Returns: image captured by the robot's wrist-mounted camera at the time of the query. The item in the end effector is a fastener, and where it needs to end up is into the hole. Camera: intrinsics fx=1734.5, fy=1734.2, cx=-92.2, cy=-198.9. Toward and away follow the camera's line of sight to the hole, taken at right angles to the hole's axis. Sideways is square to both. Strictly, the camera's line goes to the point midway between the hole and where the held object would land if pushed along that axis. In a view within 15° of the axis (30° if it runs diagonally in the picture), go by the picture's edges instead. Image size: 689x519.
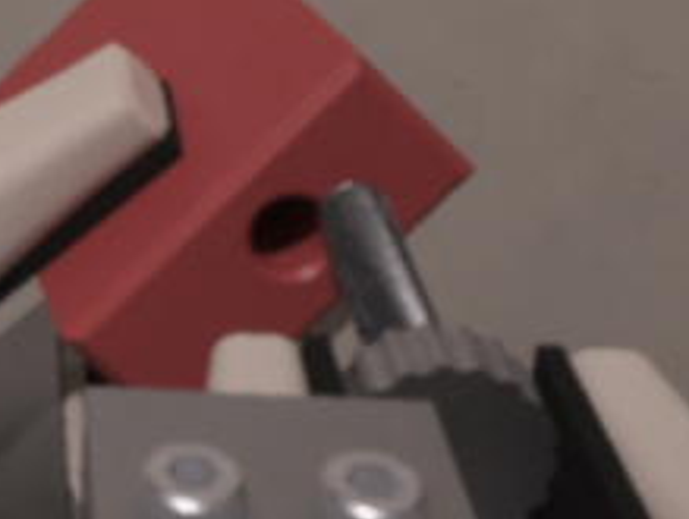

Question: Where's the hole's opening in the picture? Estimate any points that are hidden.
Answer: (291,238)

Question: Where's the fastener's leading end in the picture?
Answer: (353,212)

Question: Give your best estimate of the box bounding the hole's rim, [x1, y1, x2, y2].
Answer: [252, 199, 331, 275]

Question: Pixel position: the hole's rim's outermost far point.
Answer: (314,266)

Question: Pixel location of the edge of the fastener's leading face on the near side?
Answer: (333,187)

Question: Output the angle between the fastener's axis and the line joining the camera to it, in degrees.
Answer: 31.4

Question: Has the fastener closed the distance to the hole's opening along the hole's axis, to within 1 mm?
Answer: Yes

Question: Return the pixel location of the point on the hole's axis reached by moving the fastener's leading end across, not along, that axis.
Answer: (294,241)

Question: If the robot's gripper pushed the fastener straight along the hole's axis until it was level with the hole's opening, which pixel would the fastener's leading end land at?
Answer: (350,209)
